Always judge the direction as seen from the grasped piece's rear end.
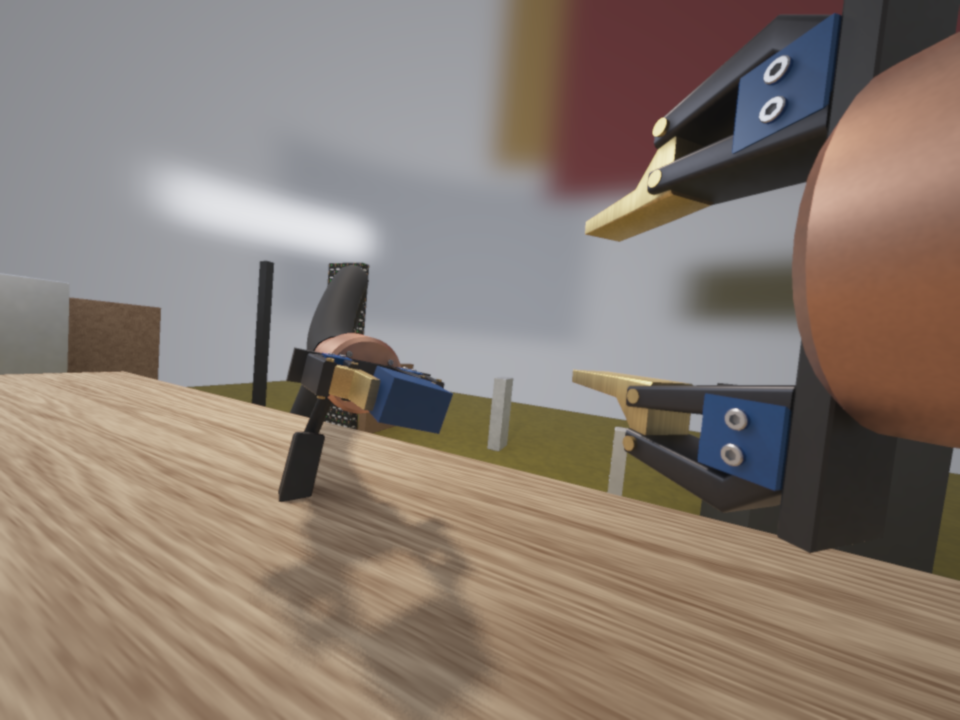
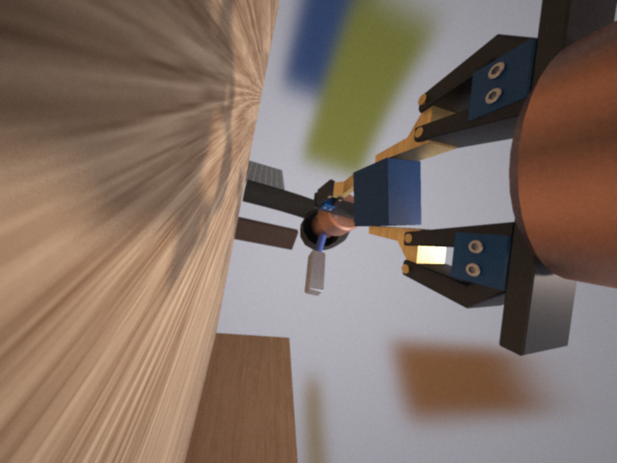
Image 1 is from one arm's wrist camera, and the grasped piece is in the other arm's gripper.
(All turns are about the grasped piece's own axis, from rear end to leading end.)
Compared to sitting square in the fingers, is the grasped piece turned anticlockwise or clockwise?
anticlockwise
